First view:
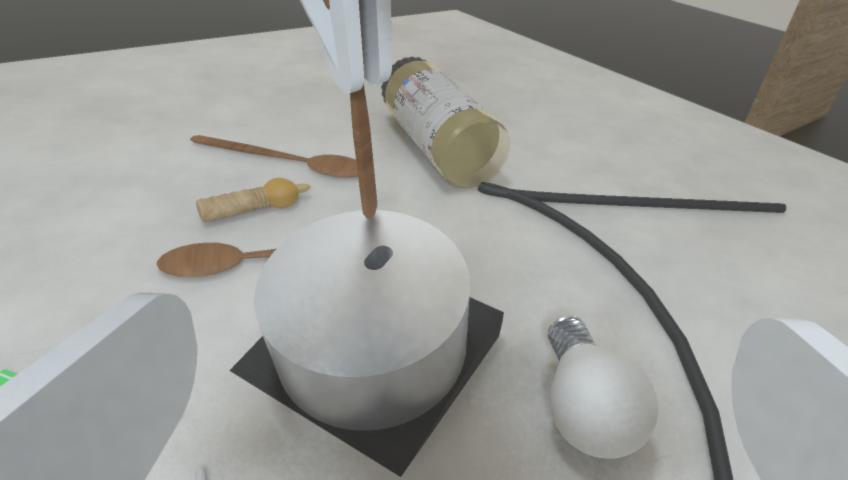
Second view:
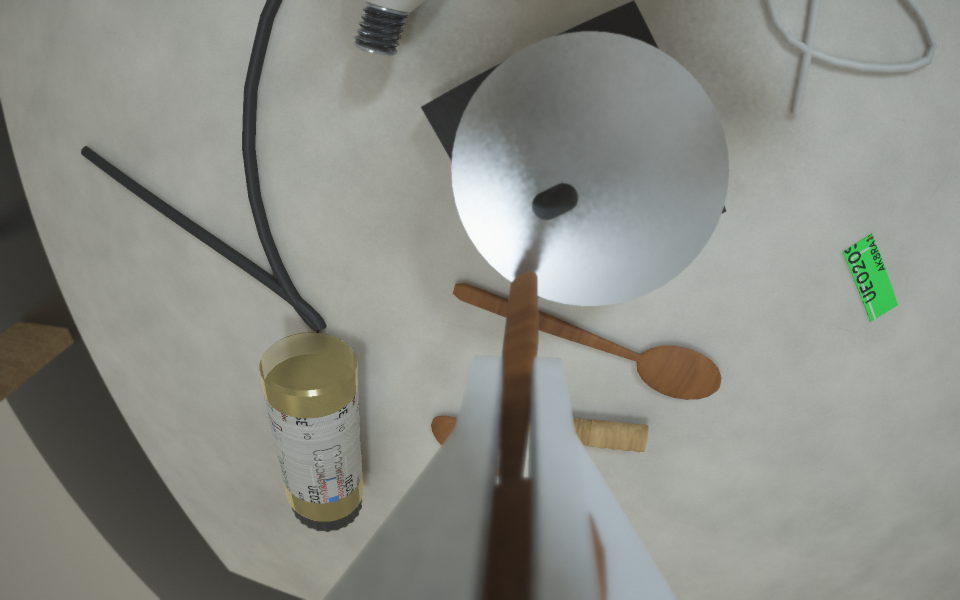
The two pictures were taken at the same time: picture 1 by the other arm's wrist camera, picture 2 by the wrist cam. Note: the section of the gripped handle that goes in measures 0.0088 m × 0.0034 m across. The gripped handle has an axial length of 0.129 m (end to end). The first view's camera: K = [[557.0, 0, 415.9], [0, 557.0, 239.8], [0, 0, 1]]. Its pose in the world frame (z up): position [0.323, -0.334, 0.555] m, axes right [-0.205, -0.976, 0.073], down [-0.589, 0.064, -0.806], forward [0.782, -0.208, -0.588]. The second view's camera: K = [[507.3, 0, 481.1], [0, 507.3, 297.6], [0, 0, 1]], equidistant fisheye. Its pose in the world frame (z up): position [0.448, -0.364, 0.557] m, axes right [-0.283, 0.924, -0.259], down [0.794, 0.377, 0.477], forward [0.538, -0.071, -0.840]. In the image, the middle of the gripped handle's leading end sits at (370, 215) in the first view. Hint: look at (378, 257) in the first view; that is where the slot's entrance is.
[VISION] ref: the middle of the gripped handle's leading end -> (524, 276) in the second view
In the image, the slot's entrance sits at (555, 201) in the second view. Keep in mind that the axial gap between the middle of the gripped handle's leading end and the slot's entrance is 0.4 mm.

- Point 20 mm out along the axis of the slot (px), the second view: (558, 219)
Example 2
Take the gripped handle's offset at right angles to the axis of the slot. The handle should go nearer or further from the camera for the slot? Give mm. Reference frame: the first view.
Nearer, 24.8 mm.
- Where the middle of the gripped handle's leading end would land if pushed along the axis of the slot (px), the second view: (524, 275)
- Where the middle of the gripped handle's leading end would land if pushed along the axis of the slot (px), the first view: (370, 216)
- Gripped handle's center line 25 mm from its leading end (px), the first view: (365, 169)
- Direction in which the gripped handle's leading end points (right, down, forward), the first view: [0.02, 0.70, 0.71]
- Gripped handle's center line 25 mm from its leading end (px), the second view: (522, 311)
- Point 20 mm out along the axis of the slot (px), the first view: (374, 221)
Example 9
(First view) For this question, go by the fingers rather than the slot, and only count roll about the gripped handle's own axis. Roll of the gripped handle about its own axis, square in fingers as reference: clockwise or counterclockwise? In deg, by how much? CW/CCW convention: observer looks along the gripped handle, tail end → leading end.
29° counterclockwise
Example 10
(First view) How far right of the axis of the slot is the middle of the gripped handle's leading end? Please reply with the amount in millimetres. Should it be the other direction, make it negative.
-1.1
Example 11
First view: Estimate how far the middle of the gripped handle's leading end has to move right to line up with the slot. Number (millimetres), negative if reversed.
1.1
